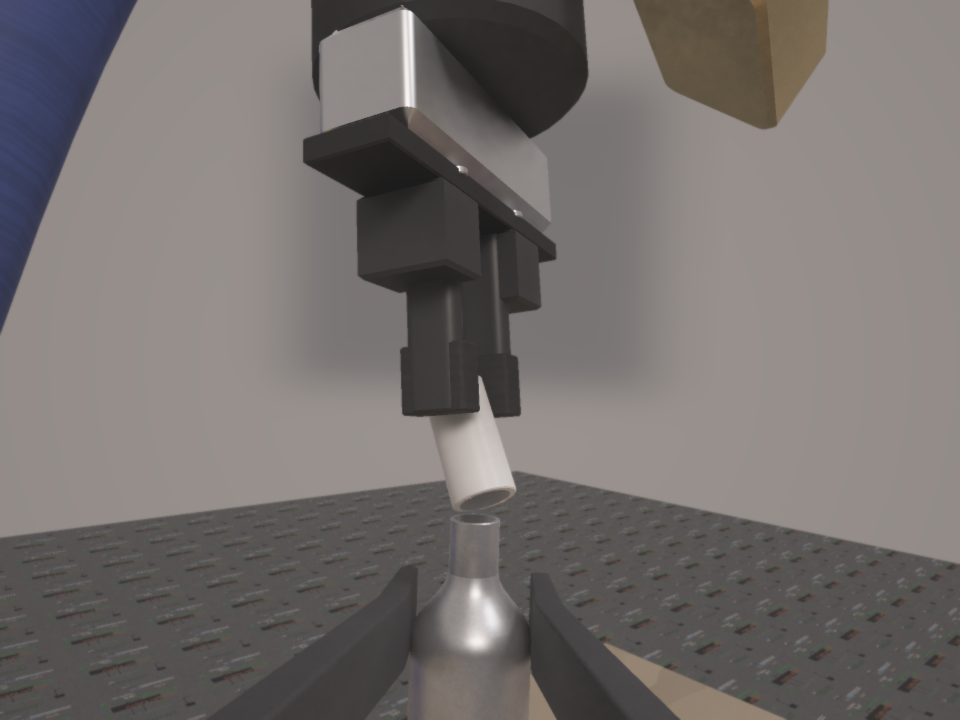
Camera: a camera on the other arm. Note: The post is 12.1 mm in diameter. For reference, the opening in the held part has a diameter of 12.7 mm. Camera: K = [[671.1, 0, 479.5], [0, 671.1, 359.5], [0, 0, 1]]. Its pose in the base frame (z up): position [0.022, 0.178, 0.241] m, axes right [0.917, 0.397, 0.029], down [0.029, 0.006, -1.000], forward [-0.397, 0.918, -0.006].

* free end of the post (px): (475, 518)
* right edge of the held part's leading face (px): (516, 491)
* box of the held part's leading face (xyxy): [453, 487, 516, 512]
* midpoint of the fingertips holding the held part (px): (465, 415)
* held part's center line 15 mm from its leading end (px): (468, 443)
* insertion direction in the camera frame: [-0.04, 1.00, -0.03]
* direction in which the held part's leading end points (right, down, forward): [0.27, 0.86, -0.44]
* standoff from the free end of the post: 4.8 mm
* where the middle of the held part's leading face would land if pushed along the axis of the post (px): (484, 520)
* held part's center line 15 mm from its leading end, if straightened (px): (487, 437)
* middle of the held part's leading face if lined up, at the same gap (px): (475, 498)

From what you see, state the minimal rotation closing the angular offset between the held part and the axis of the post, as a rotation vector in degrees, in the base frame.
[16, 26, -1]

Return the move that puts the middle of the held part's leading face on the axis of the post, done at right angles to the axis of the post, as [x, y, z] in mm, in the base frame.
[-2.8, 0.9, -0.1]

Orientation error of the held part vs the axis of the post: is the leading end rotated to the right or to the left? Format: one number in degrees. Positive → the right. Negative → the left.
18

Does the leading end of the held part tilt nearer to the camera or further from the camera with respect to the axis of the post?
nearer

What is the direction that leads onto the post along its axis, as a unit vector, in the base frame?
[0.01, -0.04, -1.00]

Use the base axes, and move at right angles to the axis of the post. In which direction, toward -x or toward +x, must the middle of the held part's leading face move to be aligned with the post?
-x
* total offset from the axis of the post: 2.9 mm
